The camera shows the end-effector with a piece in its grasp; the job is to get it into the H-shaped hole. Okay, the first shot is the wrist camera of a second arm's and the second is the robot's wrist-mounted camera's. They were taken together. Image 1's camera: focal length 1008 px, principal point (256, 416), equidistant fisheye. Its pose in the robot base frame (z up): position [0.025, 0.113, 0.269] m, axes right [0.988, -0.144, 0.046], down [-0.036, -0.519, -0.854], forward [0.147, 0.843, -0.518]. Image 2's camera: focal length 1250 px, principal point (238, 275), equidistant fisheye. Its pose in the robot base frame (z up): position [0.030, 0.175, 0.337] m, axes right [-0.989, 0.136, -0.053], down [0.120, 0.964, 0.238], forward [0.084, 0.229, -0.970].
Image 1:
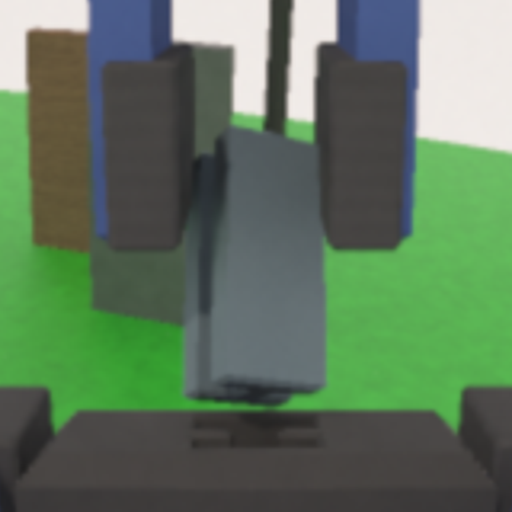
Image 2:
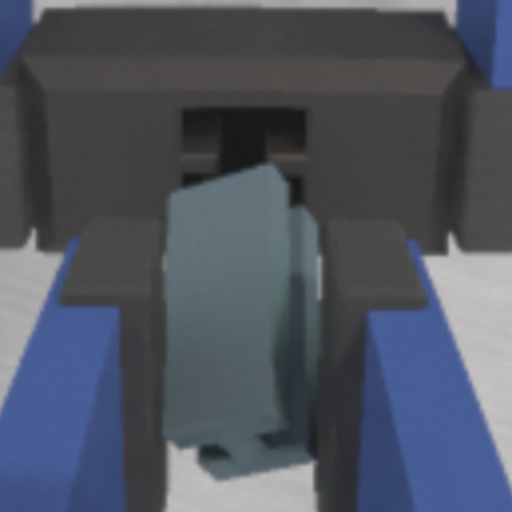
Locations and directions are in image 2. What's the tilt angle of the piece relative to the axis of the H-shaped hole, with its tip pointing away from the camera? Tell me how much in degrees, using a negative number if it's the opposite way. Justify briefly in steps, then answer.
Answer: If it were straight, the piece would be seen about 28° from end-on
It's seen about 52° from end-on
Its tail end leans 52 - 28 = 24° away from the camera, so its tip points towards the camera
Answer: -24
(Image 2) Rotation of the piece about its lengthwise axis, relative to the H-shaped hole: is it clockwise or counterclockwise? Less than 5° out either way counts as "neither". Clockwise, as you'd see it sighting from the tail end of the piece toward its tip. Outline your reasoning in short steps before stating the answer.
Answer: Across its tip, its midline runs from (200, 218) to (290, 192)
Matched to the H-shaped hole, that would run from (195, 205) to (294, 206)
So it's rolled about 26° counterclockwise
Answer: counterclockwise
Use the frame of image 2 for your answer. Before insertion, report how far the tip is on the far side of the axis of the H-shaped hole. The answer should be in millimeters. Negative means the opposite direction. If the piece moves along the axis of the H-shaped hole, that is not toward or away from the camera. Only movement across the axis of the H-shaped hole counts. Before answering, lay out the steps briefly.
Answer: Image 2: tip at (245, 205), H-shaped hole at (243, 166)
Image 1: tip at (253, 395), H-shaped hole at (255, 430)
Let g be the gap along the axis, d the offset away from image 2's camera, and s the offset to the right in image 2
s ≈ 0.2 mm
In image 2 it looks 3.8 mm out along the axis: 0.44 g + 0.9 d = 3.8
In image 1 it looks 3.4 mm out along the axis: 0.97 g + 0.25 d = 3.4
Solving: g = 2.8 mm, d = 2.9 mm
Answer: 2.9
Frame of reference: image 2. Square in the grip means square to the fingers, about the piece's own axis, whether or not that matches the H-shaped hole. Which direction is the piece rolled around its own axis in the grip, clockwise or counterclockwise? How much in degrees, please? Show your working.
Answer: Across its tip, its midline runs from (200, 218) to (290, 192)
Square in the fingers, that would run from (195, 205) to (294, 206)
So it's rolled about 26° counterclockwise
Answer: counterclockwise, 26°
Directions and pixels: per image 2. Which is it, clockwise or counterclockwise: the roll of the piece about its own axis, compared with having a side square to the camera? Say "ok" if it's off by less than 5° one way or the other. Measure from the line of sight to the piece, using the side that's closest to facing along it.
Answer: counterclockwise
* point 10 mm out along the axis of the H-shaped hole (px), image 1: (255, 326)
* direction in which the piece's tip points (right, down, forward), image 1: [0.00, 0.98, -0.18]
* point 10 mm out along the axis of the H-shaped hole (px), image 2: (242, 215)
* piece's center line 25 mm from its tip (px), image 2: (242, 440)
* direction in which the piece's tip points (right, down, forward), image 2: [0.01, -0.83, 0.56]
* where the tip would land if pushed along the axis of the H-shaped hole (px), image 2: (245, 192)
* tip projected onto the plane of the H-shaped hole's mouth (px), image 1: (253, 423)
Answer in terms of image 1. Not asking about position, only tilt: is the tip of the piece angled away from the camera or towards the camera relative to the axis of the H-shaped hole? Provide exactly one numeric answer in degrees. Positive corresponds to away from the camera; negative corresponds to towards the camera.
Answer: -24
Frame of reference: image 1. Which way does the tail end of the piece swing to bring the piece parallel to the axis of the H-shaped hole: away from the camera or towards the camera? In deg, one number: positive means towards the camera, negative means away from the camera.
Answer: 24
